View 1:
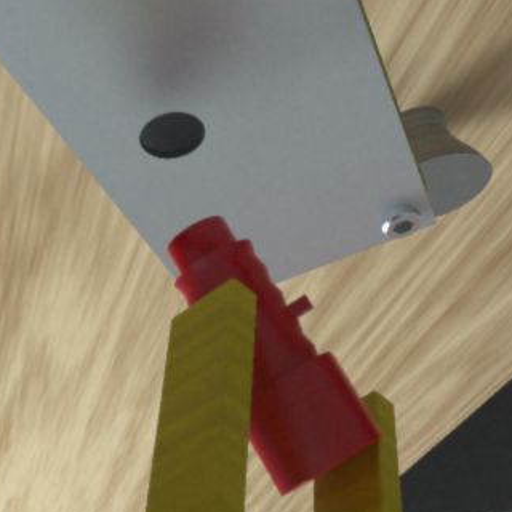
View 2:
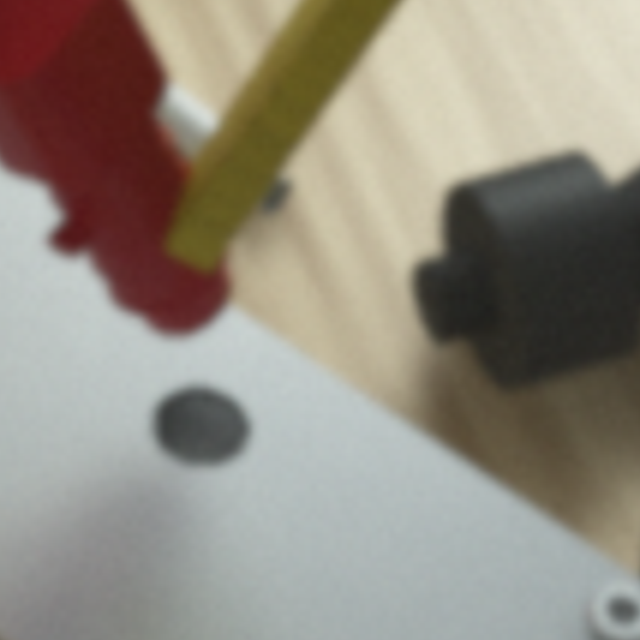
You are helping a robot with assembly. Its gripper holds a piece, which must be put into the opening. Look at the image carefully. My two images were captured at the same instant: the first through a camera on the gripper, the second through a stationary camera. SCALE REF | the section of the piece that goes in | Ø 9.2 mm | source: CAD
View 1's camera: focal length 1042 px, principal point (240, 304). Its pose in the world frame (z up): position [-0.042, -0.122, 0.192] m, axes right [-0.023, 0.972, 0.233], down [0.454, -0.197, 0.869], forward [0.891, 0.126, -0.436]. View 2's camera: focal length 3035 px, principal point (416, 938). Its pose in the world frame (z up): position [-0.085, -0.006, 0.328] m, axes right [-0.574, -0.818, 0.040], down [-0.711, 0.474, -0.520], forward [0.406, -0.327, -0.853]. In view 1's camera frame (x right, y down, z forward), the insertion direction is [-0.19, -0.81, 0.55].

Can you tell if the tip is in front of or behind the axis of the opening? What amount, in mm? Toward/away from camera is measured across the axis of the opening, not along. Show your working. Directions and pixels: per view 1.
View 1: tip at (194, 233), opening at (172, 136)
View 2: tip at (188, 301), opening at (201, 426)
Let g be the gap along the axis, d the offset away from view 1's camera, and s the offset to the right in view 1
s ≈ 0.2 mm
In view 1 it looks 13.7 mm out along the axis: 0.73 g + 0.68 d = 13.7
In view 2 it looks -2.8 mm across the axis (right is positive): -0.7 d - 0.71 s = -2.8
Solving: g = 15.2 mm, d = 3.8 mm
=> Behind, 3.8 mm
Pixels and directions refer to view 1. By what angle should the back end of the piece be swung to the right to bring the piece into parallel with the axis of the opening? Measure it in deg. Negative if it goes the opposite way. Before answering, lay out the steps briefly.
Tip at (194, 233)
30 mm back along its center line: (306, 420)
If it were straight, that would be at (235, 423)
The difference has a component of 73.0 px to the right
At about 7.81 px/mm, that's 73.0 / 7.81 = 9.3 mm
Its back end leans asin(9.3 / 30) = 18° that way, so its tip points to the left
=> -18
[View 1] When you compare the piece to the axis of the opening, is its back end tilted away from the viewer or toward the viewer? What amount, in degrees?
Away, 20°
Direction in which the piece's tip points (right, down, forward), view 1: [-0.50, -0.84, 0.21]
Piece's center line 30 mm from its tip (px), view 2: (54, 68)
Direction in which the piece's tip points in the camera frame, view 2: [0.31, 0.48, 0.82]
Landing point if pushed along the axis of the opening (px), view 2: (175, 401)
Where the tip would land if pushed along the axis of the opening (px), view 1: (177, 153)
